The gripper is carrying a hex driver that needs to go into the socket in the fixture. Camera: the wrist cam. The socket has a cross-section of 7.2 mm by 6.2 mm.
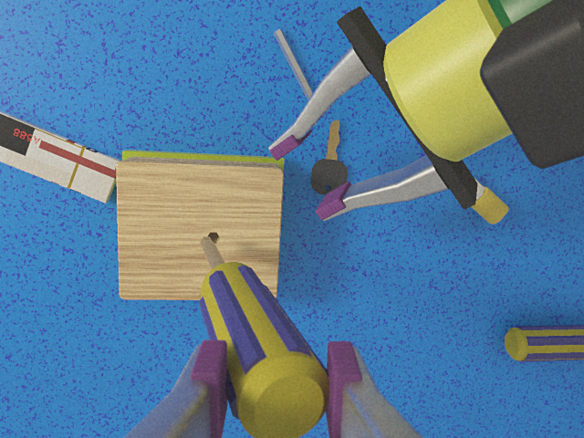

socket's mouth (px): (213, 237)
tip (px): (206, 242)
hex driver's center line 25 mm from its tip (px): (213, 256)
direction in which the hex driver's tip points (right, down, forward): [-0.30, -0.21, 0.93]
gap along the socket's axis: 14 mm
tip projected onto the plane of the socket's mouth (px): (207, 234)
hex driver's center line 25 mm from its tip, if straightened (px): (203, 256)
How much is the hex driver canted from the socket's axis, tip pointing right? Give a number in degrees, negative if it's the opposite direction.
-10.3
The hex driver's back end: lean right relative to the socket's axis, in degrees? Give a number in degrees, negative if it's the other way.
10.3
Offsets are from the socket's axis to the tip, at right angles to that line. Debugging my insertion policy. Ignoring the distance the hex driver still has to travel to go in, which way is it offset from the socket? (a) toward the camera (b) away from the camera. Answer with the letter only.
a
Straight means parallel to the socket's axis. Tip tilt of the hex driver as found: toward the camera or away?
As found, the tip is tilted 2.4° away from the camera.
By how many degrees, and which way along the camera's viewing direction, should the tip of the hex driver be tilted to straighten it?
2.4° toward the camera
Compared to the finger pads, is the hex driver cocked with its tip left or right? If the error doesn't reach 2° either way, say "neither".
left
